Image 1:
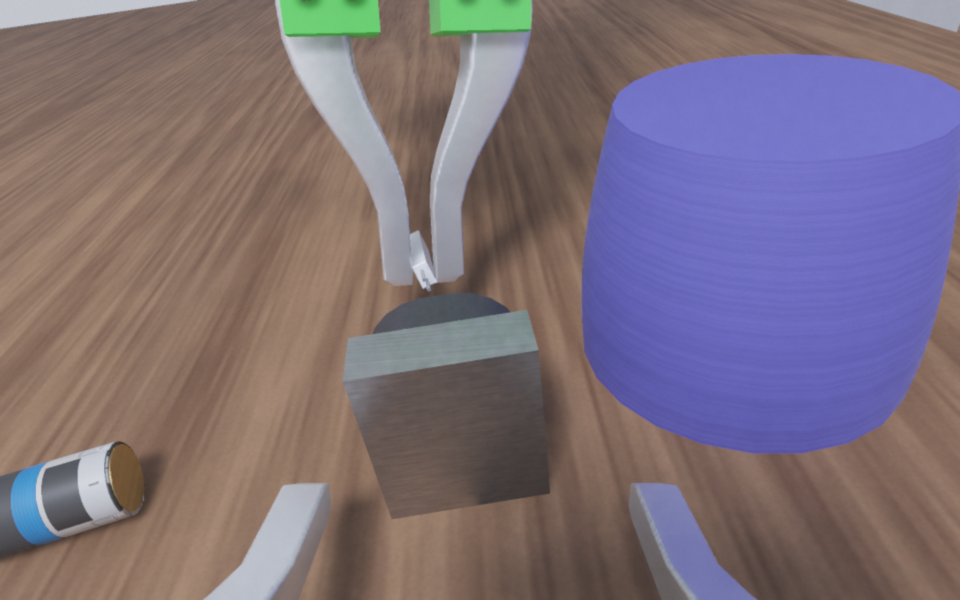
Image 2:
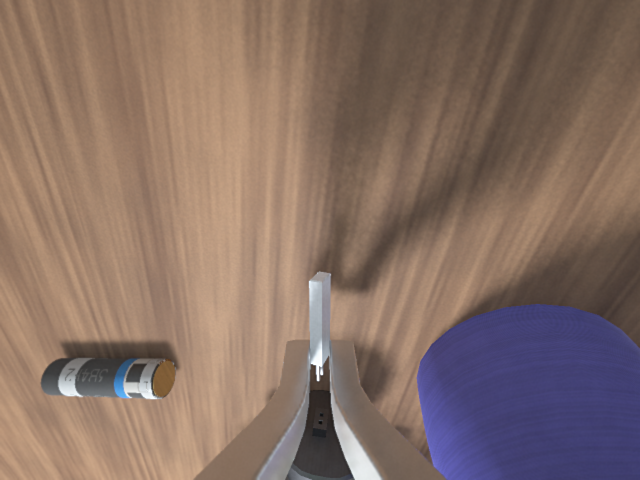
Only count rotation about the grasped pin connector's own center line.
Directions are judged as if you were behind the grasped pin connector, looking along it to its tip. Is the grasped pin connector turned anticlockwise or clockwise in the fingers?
clockwise

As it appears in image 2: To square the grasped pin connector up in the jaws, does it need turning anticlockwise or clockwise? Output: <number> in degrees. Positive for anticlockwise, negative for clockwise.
22

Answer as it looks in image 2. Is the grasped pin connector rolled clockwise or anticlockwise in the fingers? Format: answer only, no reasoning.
clockwise
